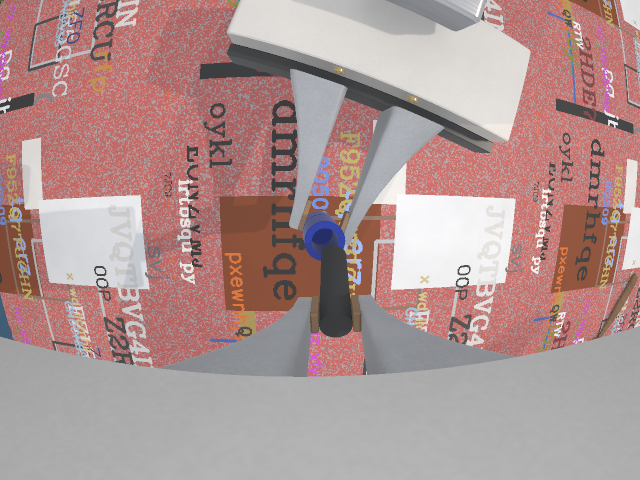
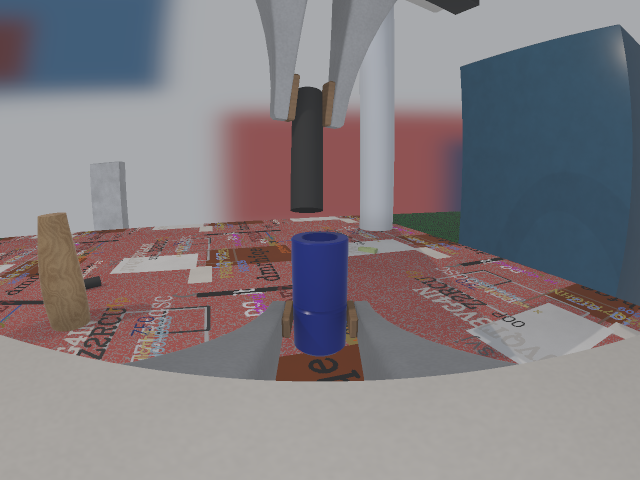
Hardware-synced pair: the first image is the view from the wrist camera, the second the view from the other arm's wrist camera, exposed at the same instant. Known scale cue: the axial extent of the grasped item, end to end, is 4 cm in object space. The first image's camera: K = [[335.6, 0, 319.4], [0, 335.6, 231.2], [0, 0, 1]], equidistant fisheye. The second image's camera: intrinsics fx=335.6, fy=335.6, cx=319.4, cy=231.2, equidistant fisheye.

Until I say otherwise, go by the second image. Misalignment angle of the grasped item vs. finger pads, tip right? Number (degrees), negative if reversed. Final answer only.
0
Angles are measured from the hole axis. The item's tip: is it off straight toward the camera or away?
Toward, by 18°.
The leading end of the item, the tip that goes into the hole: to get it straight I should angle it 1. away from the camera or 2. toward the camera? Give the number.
1
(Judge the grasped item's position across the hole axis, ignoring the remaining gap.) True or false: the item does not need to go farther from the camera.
True
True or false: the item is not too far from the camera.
False
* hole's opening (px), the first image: (325, 241)
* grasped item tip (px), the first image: (333, 256)
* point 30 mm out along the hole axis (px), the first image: (334, 260)
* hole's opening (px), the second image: (319, 236)
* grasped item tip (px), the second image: (306, 210)
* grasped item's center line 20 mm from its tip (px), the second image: (307, 147)
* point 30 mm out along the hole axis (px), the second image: (319, 134)
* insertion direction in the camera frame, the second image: [0.00, 0.98, 0.21]
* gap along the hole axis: 7.4 mm
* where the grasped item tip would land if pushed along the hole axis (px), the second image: (306, 234)
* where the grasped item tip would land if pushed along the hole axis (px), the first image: (331, 251)
